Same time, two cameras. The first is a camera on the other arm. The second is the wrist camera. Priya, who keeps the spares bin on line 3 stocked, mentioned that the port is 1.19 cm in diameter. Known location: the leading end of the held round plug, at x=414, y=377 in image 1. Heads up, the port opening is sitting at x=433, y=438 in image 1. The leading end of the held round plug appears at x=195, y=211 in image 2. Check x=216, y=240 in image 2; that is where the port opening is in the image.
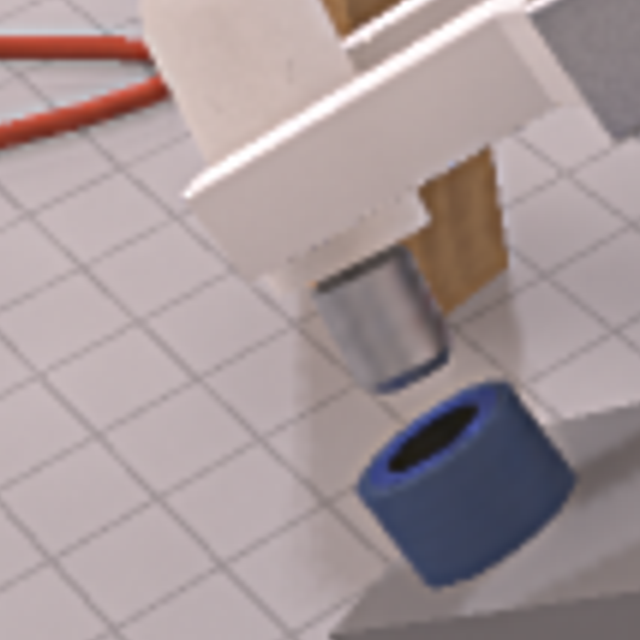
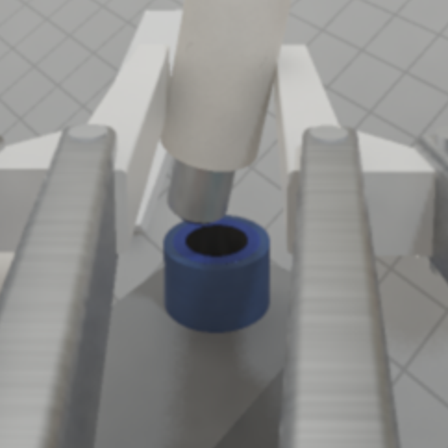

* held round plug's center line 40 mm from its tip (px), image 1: x=236, y=26
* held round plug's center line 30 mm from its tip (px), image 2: x=225, y=61
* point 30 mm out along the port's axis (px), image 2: x=215, y=88
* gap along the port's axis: 8 mm
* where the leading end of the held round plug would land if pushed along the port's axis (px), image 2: x=196, y=251
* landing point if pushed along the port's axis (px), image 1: x=457, y=436

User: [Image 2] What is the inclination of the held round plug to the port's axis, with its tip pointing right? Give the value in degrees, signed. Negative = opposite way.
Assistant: -11

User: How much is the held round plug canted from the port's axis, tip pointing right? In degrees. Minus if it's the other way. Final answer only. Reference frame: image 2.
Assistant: -11

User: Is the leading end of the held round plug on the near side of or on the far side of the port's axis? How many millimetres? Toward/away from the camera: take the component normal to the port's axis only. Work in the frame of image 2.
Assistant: near side, 4 mm

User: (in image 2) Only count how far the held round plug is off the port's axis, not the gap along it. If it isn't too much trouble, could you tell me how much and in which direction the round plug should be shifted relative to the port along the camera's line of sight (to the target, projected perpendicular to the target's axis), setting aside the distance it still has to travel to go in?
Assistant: 4 mm away from the camera

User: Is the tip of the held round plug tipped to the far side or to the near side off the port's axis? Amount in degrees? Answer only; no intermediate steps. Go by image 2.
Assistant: far side, 6 degrees

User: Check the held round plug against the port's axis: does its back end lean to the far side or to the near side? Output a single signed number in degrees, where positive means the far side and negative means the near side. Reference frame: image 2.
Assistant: -6

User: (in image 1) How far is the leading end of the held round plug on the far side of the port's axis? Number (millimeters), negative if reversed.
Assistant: -5

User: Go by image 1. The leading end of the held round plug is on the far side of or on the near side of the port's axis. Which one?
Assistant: near side
